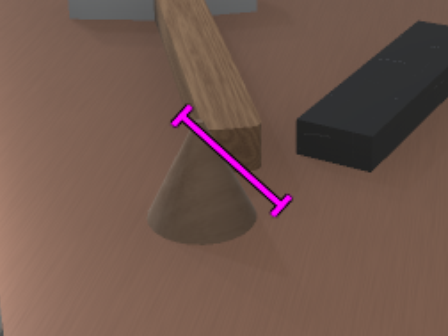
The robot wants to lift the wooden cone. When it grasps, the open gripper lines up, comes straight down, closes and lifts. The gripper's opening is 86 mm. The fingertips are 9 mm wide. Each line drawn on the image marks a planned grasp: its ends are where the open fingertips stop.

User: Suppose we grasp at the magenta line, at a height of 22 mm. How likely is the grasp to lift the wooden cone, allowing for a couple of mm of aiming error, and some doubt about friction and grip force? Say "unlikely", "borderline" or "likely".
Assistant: unlikely
